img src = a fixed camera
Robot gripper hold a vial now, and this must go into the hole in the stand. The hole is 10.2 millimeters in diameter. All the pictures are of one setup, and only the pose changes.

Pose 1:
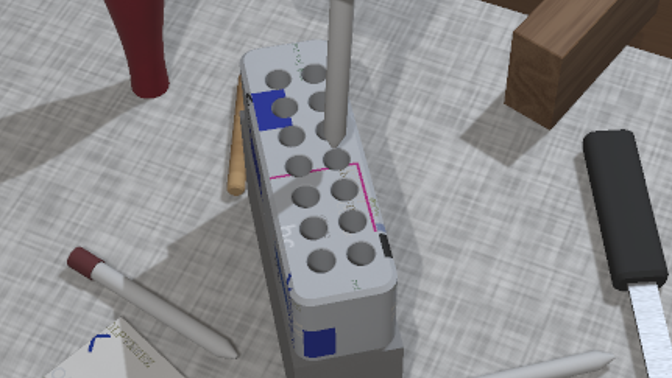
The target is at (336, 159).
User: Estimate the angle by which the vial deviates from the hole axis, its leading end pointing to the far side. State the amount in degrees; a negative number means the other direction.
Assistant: -6
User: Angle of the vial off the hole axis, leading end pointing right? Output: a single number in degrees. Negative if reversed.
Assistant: -3
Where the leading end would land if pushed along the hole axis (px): (334, 161)

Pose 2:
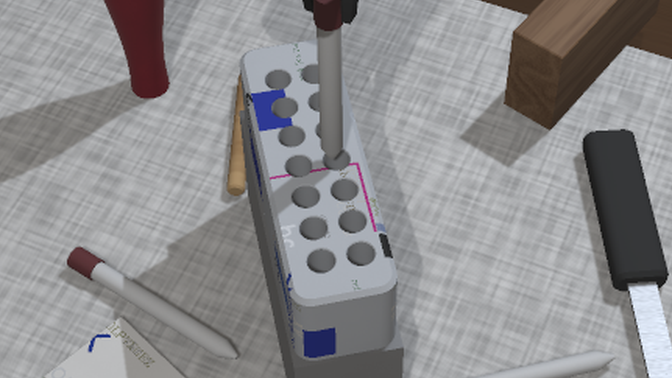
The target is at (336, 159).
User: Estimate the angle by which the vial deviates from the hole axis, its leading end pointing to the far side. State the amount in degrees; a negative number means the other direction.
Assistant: 0
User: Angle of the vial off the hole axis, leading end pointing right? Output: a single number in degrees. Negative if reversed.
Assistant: 0
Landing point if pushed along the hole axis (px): (332, 159)

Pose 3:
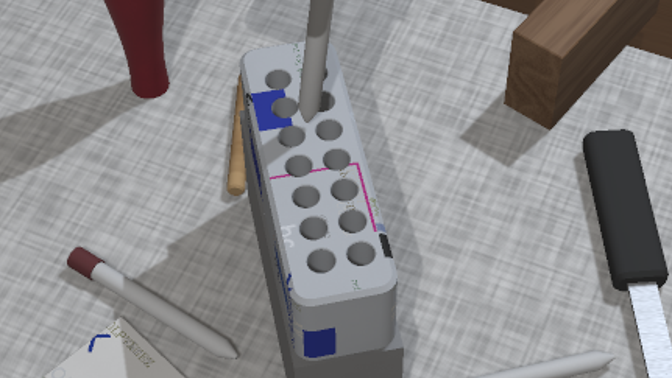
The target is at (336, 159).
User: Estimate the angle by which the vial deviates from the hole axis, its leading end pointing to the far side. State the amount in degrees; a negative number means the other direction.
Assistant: -7
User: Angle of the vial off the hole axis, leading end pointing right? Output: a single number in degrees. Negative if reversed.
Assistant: -7
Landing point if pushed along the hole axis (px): (307, 126)

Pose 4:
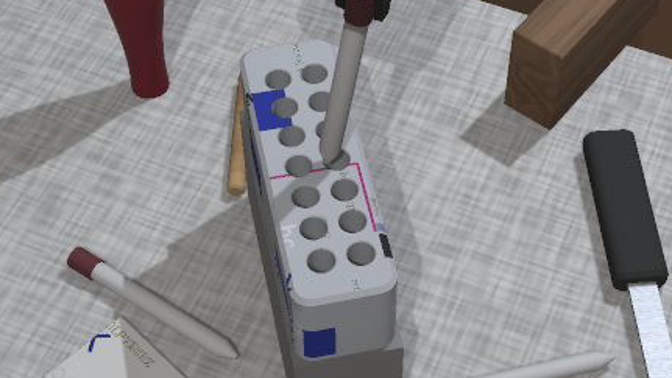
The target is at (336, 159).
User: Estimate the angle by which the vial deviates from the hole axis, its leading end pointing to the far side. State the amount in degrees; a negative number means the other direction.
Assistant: -3
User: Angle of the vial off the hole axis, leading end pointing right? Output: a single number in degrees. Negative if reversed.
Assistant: -9
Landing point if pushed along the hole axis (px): (326, 162)

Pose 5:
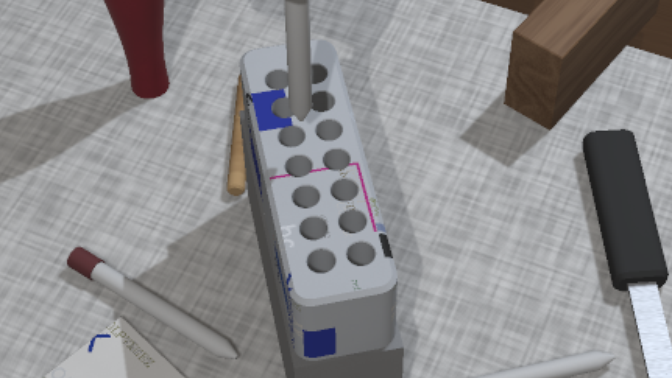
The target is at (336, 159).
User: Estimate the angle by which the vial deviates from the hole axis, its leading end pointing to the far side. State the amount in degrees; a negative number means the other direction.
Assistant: -2
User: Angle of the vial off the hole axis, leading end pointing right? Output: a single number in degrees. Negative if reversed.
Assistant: -1
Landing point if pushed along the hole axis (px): (302, 149)

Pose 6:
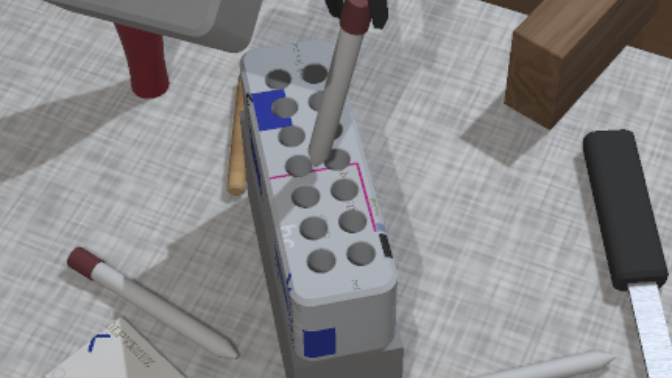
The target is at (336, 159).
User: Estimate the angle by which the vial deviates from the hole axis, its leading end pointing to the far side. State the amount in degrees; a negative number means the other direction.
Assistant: -2
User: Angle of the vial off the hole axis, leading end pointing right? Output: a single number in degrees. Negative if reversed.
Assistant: -11
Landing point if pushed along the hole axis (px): (315, 168)

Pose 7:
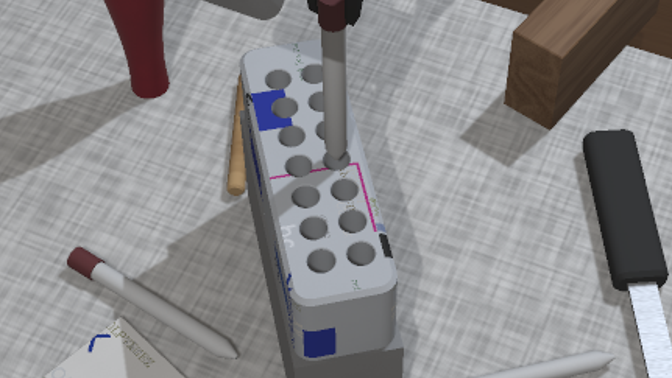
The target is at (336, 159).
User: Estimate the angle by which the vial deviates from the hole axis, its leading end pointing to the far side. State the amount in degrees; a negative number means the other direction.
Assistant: 0
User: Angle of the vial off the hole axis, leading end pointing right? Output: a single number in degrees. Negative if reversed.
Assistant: 0
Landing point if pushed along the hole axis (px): (336, 159)

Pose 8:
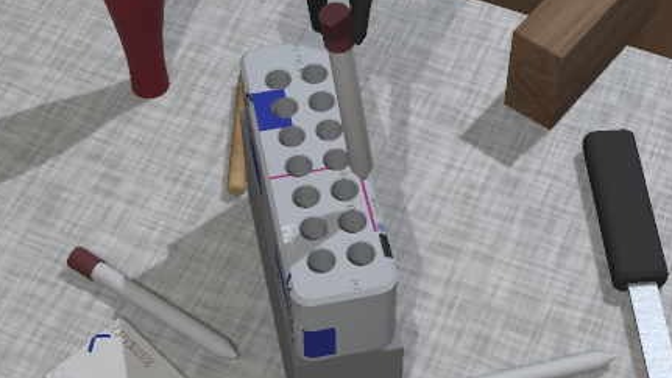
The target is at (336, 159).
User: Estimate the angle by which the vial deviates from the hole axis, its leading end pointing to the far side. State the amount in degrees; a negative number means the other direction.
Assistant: 1
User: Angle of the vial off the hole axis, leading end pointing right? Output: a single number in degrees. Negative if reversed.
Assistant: 6
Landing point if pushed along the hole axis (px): (363, 197)
